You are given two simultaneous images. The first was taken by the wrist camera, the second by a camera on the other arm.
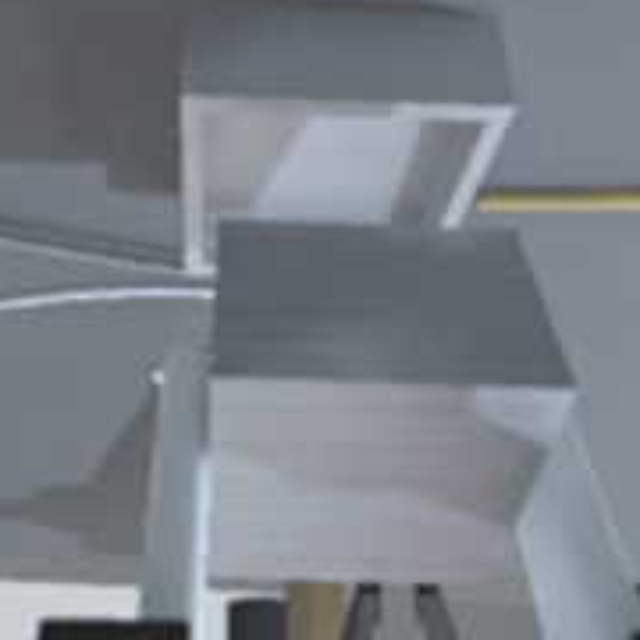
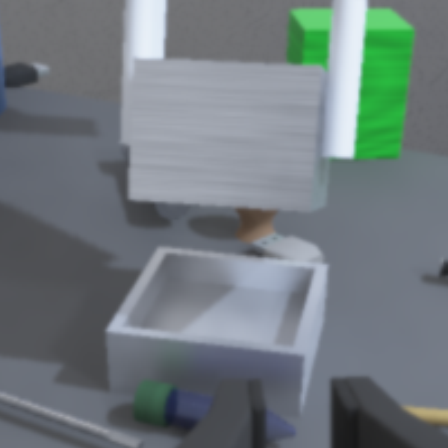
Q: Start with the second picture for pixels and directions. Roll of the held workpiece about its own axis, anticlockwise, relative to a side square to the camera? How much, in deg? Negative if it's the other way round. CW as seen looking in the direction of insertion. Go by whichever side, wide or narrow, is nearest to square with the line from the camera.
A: -10

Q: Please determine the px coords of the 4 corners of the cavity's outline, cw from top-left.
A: (166, 252), (315, 268), (293, 346), (121, 326)

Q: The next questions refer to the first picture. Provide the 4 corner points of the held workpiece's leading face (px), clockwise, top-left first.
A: (217, 217), (515, 229), (451, 426), (212, 419)

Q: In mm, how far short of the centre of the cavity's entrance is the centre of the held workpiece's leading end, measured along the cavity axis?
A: 33 mm

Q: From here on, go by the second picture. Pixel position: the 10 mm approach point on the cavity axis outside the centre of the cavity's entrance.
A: (224, 268)

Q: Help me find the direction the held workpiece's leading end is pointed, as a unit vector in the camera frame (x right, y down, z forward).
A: [-0.06, 0.97, 0.21]

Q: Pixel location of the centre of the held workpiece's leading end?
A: (234, 203)

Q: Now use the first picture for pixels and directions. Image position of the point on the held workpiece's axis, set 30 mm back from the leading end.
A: (362, 449)

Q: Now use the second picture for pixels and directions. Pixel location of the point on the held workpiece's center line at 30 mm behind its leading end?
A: (240, 104)

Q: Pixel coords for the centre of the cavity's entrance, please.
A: (224, 295)

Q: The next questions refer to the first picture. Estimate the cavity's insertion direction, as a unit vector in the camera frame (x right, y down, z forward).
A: [-0.01, -0.90, 0.43]

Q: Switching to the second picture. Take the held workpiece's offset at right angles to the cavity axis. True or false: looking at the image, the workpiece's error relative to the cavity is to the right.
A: True

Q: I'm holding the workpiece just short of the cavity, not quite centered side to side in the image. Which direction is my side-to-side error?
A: Rightward.

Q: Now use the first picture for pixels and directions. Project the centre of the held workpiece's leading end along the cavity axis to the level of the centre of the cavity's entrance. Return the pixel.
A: (339, 199)

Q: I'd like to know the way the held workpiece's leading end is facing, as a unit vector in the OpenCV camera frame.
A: [0.00, -0.69, 0.72]

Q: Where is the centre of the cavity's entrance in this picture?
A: (327, 202)

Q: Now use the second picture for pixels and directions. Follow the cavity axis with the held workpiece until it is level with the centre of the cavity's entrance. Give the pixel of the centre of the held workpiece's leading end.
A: (232, 294)

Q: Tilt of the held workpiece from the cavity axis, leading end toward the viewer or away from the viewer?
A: toward

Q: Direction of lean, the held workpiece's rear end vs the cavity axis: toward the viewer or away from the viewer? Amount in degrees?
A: away, 20°

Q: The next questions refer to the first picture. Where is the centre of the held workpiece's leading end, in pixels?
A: (348, 334)

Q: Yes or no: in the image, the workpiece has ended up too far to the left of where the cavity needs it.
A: No
